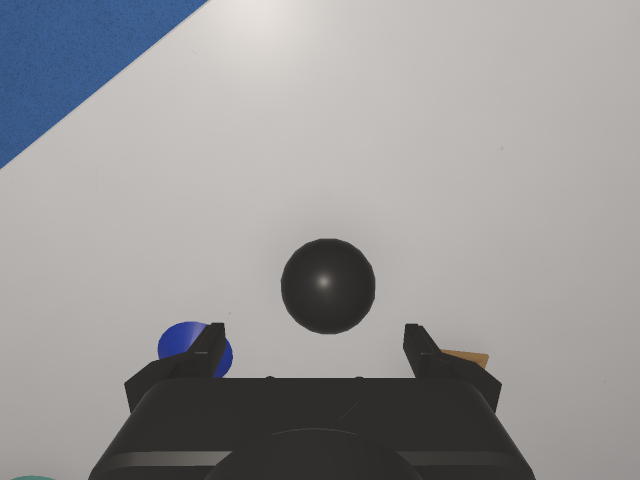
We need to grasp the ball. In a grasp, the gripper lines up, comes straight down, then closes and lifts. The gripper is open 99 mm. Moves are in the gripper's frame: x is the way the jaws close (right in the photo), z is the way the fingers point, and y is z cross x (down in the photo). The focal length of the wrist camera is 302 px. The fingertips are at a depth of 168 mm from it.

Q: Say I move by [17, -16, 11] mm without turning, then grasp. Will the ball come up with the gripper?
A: No.

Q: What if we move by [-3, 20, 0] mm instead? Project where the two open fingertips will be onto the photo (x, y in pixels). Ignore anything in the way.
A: [224, 364] and [396, 365]

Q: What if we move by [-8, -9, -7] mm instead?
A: [205, 328] and [393, 329]

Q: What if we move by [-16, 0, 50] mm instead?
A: [223, 293] and [362, 293]

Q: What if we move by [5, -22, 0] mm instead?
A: [232, 300] and [417, 301]
